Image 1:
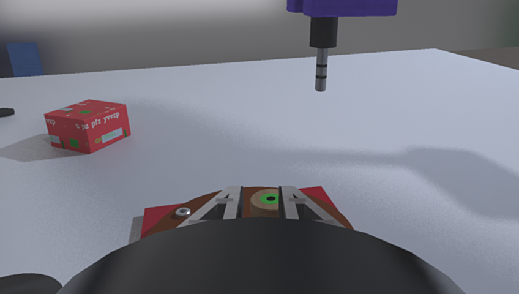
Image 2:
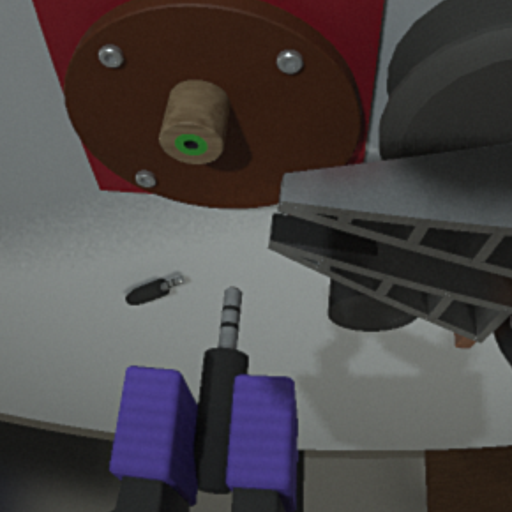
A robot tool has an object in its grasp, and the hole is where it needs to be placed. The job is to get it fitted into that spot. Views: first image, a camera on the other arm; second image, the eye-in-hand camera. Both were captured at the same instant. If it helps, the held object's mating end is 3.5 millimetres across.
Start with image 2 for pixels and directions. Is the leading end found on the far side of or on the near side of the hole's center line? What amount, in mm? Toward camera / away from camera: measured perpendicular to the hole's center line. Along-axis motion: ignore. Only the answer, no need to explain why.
16.8 mm to the near side
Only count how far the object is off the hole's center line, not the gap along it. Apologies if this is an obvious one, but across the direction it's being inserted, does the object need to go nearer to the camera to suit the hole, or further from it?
further
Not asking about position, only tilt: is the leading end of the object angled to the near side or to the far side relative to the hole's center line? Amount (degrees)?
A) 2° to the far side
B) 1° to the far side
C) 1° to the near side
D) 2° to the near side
A
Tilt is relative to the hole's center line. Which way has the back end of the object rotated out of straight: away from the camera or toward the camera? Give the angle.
Toward the camera, 2°
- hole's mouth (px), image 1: (271, 198)
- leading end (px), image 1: (320, 90)
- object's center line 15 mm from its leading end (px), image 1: (323, 42)
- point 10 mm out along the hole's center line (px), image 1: (270, 175)
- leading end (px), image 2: (233, 290)
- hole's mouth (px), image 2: (191, 144)
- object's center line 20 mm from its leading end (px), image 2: (223, 386)
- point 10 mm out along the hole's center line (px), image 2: (184, 176)
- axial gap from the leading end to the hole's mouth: 46.8 mm
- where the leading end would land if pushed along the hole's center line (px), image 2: (254, 110)
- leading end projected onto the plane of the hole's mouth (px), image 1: (317, 216)
